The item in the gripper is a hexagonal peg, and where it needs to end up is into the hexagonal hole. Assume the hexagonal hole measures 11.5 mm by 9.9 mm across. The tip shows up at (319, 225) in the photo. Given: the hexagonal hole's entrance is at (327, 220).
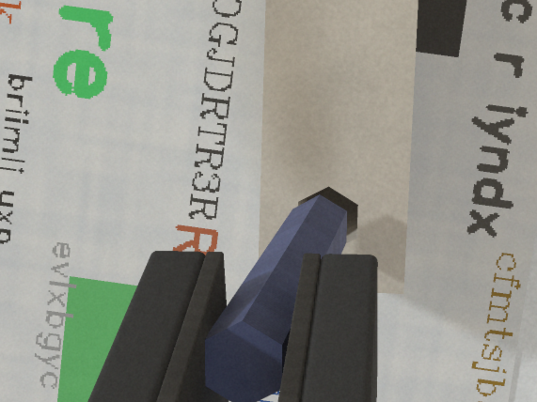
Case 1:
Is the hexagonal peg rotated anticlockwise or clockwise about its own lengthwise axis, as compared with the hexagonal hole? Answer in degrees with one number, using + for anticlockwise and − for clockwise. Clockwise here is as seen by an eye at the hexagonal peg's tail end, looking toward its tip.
1.9
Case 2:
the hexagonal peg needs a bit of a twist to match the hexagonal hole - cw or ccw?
cw
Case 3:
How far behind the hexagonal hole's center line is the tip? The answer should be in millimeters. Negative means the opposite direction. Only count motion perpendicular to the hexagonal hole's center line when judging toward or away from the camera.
-0.6
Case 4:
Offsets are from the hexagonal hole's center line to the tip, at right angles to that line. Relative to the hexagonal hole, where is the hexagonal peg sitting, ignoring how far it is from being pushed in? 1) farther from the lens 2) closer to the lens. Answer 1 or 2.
2
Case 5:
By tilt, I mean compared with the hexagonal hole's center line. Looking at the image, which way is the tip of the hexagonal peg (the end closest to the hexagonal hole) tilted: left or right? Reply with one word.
right
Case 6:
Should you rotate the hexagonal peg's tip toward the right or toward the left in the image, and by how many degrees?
Toward the left, 4.3°
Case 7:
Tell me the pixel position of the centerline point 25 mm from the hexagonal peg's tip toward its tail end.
(290, 278)
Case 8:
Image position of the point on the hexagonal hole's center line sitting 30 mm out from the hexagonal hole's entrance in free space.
(311, 283)
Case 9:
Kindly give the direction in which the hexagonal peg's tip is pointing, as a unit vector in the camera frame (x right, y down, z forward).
[0.10, -0.13, 0.99]
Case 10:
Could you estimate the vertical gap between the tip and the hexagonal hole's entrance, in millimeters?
5.8
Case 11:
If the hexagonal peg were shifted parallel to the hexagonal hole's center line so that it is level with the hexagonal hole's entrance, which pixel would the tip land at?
(322, 215)
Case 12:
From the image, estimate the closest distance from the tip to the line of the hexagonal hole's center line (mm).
1.2
